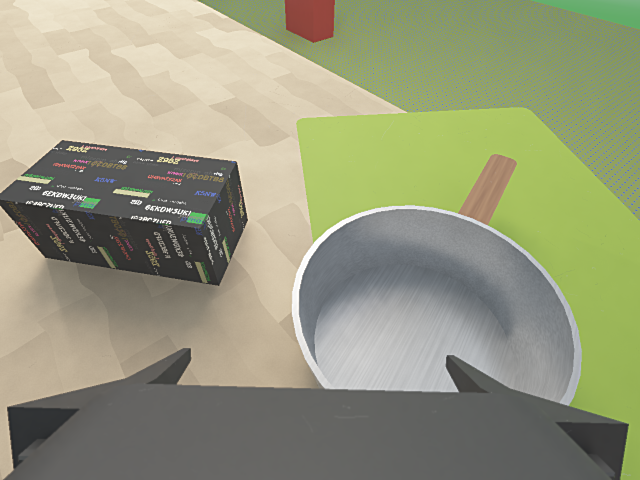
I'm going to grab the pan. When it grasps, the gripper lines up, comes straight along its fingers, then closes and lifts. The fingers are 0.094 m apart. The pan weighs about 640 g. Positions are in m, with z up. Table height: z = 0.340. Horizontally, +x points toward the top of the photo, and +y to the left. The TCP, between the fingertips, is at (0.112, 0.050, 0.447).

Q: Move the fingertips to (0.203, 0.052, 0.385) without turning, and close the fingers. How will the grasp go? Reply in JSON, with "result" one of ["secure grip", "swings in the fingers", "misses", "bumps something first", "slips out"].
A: {"result": "swings in the fingers"}
